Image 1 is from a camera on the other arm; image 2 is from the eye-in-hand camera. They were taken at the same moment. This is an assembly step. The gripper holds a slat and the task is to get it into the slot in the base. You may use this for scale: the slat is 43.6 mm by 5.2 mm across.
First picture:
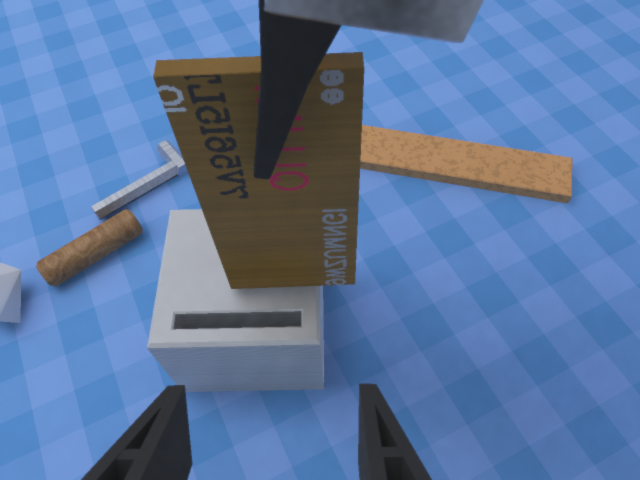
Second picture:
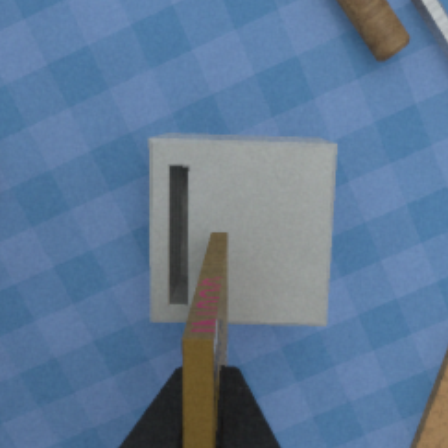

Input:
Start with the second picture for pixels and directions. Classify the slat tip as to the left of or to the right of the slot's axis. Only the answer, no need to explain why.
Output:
right
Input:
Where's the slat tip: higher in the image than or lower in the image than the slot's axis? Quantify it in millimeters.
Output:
19.6 mm lower
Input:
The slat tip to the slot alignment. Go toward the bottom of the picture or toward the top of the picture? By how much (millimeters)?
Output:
19.6 mm up
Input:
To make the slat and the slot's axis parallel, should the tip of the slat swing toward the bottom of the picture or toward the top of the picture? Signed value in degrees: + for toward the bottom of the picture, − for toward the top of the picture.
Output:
0
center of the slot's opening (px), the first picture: (237, 319)
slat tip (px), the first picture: (293, 280)
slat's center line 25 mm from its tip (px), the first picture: (287, 243)
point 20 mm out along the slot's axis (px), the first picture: (227, 293)
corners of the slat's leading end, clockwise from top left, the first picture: (232, 276), (354, 271), (355, 284), (231, 289)
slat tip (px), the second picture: (219, 299)
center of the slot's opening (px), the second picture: (178, 237)
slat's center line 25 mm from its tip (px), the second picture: (216, 325)
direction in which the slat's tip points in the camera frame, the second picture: [-0.02, -0.23, 0.97]
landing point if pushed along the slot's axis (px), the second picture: (219, 297)
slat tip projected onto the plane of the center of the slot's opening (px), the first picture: (293, 284)
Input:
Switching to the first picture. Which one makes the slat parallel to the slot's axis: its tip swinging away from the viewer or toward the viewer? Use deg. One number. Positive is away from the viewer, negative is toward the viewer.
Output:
0
